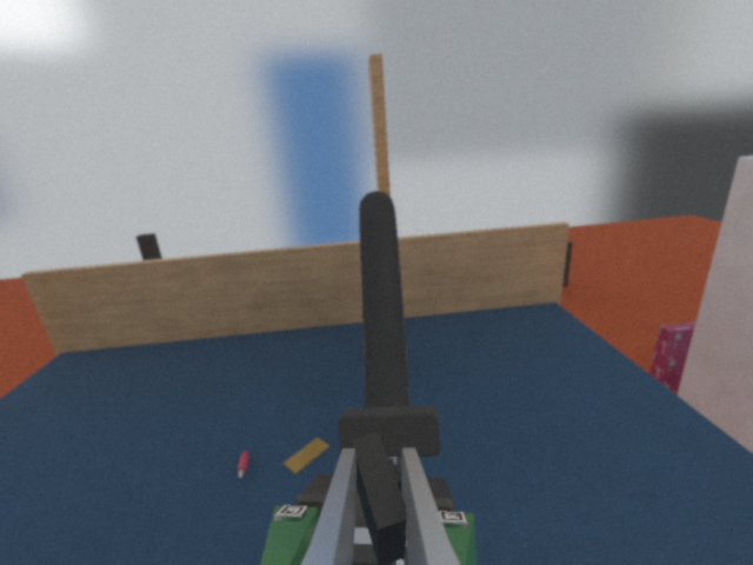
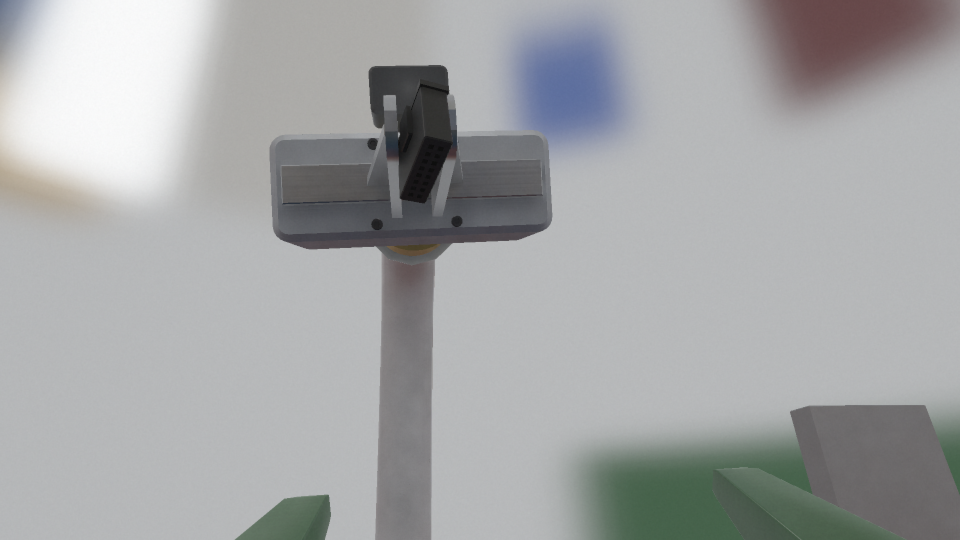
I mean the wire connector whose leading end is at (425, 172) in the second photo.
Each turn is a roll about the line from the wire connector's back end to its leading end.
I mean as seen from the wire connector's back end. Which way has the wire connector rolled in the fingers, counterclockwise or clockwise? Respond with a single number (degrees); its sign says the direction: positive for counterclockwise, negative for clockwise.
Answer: 18
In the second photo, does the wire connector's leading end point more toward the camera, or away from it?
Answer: Toward
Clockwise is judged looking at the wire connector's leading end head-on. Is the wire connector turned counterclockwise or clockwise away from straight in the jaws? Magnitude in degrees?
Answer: Clockwise, 18°
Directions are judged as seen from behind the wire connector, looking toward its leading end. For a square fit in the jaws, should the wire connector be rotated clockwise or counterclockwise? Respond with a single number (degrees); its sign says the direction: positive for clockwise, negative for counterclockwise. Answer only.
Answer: 18
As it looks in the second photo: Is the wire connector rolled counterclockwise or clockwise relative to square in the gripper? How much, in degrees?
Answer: Clockwise, 18°
